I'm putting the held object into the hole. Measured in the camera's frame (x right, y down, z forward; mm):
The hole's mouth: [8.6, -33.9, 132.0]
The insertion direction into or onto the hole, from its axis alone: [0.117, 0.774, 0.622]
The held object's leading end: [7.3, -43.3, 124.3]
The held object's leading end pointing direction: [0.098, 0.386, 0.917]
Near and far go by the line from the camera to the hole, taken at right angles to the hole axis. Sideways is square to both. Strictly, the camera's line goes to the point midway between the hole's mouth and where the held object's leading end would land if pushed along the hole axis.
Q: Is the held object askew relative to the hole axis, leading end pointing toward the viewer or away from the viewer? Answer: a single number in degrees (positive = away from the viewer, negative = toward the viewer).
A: +28
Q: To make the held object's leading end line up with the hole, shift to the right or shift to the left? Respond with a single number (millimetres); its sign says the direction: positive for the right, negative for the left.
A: -0.2
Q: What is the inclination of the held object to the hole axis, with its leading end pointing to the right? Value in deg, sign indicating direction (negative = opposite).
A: -1
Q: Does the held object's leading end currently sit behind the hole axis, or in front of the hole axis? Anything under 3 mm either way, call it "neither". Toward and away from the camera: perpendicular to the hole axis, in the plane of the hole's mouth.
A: neither
